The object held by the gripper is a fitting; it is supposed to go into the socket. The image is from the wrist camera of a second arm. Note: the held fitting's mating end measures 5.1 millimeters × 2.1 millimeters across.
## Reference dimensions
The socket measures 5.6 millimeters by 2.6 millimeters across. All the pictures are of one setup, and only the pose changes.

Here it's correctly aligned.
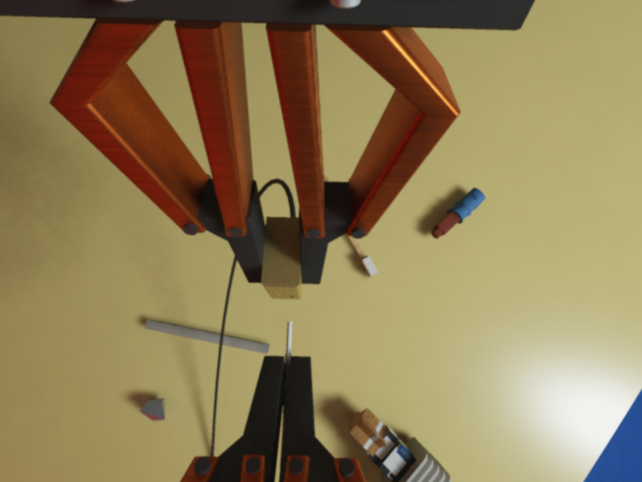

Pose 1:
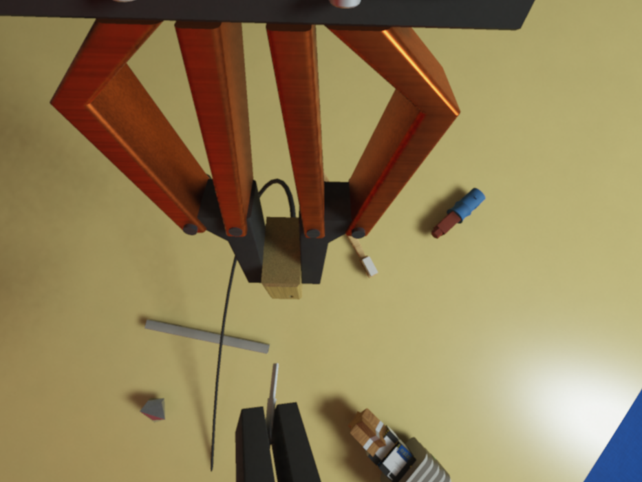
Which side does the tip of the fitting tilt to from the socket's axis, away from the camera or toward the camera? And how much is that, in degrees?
Away, 6 deg
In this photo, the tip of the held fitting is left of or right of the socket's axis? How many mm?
Left, 5.3 mm
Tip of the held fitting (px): (275, 363)
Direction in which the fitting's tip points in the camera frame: [0.06, -0.90, 0.44]

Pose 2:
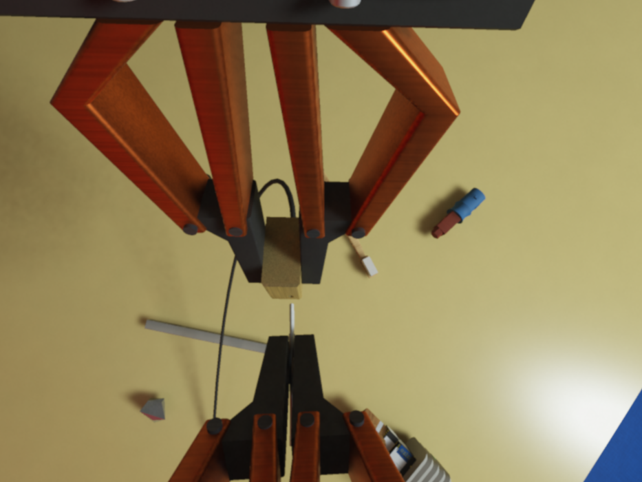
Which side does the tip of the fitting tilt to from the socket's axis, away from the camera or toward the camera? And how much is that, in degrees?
Away, 6 deg
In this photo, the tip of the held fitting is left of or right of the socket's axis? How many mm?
Right, 0.6 mm
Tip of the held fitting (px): (291, 304)
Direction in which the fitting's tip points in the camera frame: [-0.04, -0.91, 0.42]

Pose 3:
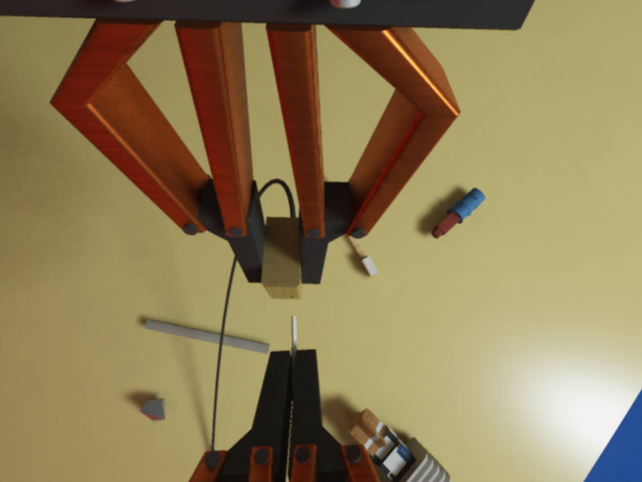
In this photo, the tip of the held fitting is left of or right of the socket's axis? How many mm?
Right, 1.7 mm
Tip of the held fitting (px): (293, 316)
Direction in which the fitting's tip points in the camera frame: [-0.05, -0.94, 0.33]

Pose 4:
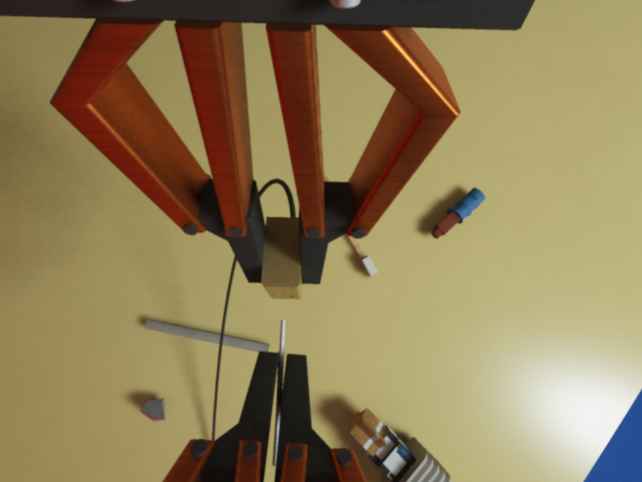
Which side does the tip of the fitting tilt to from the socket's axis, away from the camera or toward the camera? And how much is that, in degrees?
Away, 1 deg
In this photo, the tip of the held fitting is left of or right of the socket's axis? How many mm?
Left, 3.1 mm
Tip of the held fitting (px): (283, 320)
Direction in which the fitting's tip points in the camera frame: [0.01, -0.93, 0.36]

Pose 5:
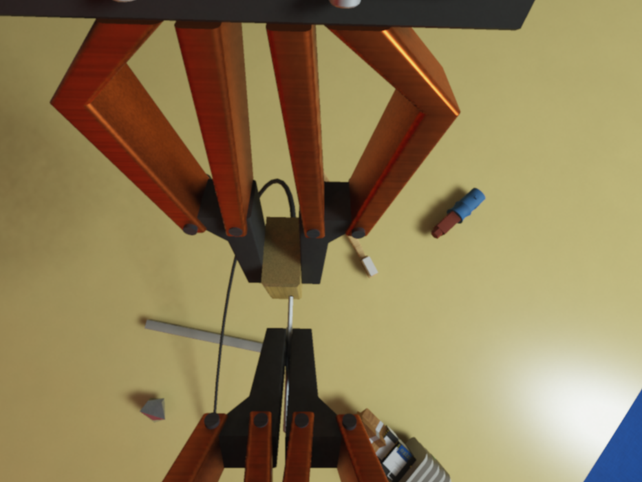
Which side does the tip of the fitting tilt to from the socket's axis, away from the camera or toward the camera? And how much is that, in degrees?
Toward, 9 deg
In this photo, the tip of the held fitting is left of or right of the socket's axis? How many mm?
Left, 0.1 mm
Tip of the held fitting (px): (290, 296)
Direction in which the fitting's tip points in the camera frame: [0.02, -0.98, 0.19]

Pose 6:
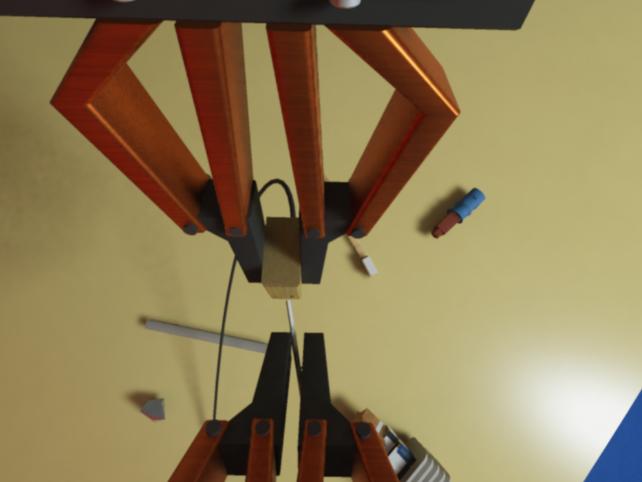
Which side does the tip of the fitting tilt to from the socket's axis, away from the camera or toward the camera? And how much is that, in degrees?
Away, 1 deg
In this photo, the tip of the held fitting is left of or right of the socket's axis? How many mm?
Left, 1.3 mm
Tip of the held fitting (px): (287, 301)
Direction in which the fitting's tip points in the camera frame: [-0.18, -0.93, 0.33]

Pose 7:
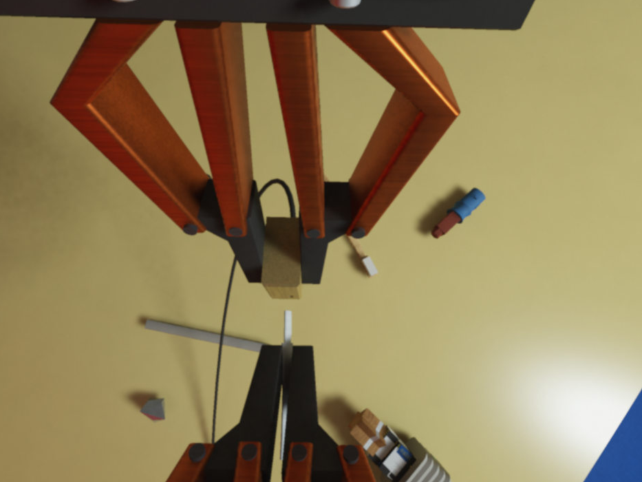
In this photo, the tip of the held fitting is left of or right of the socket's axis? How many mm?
Left, 1.1 mm
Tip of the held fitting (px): (287, 311)
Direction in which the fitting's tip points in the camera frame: [-0.02, -0.94, 0.33]
